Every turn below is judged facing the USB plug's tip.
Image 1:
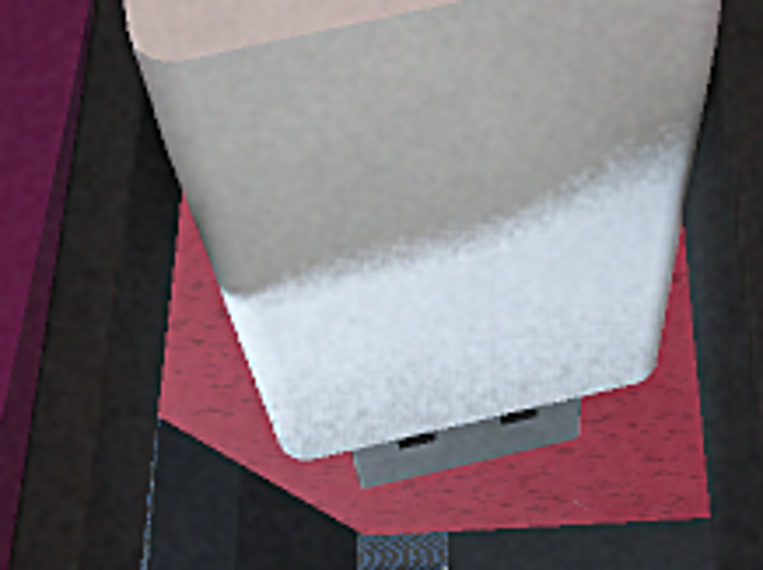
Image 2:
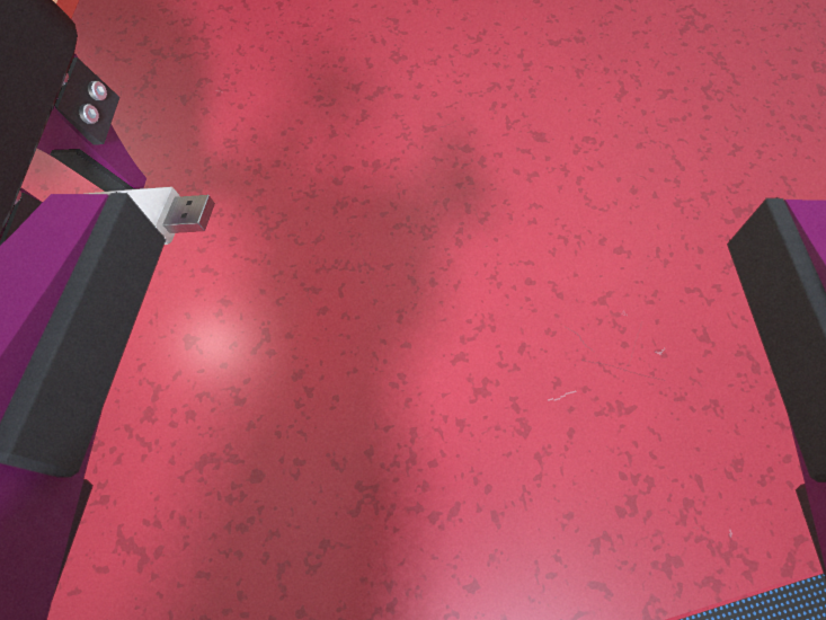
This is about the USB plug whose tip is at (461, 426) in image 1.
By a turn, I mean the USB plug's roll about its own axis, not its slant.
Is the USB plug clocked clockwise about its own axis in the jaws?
yes

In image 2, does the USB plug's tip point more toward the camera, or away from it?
toward
